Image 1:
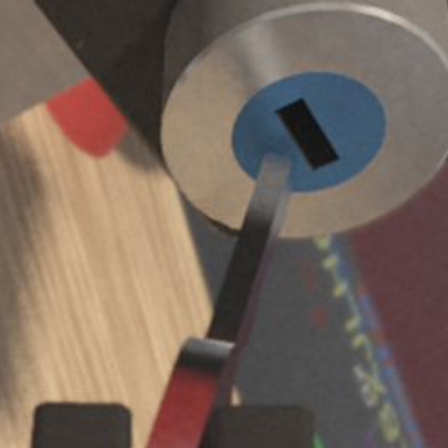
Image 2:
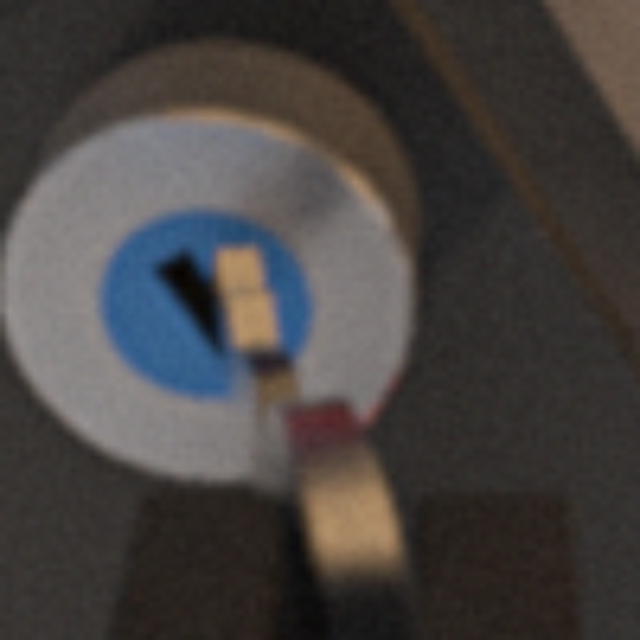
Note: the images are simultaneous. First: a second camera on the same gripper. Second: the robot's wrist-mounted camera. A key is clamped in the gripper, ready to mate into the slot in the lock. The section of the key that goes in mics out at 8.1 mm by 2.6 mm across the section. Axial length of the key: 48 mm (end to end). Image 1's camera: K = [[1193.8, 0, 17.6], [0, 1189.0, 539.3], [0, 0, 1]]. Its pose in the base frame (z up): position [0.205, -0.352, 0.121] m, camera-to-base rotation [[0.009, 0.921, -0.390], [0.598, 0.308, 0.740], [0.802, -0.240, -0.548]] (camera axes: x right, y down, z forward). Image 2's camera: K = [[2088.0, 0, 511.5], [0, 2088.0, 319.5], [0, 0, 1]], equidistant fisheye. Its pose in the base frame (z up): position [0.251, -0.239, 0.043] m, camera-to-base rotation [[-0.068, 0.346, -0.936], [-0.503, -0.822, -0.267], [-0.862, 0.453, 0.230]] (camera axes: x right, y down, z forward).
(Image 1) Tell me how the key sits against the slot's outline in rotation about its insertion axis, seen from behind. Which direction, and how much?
Clockwise, 31 degrees
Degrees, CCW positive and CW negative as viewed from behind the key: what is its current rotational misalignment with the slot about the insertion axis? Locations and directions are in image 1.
-31°
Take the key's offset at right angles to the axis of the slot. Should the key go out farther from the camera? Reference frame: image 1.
No
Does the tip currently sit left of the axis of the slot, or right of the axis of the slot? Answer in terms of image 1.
Left
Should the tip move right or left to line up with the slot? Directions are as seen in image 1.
Right
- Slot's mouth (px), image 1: (307, 135)
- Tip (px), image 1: (282, 165)
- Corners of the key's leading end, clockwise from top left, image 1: (270, 153), (297, 157), (294, 177), (268, 173)
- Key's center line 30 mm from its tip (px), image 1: (204, 410)
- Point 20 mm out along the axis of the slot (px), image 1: (315, 295)
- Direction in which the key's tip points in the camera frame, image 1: [0.32, -0.83, 0.46]
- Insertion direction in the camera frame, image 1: [0.09, -0.86, 0.51]
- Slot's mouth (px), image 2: (205, 306)
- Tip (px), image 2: (232, 283)
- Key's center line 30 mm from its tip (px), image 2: (311, 545)
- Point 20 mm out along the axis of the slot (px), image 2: (166, 473)
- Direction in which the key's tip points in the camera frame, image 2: [-0.25, -0.46, 0.85]
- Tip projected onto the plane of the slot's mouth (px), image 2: (235, 273)
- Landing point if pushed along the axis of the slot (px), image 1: (282, 155)
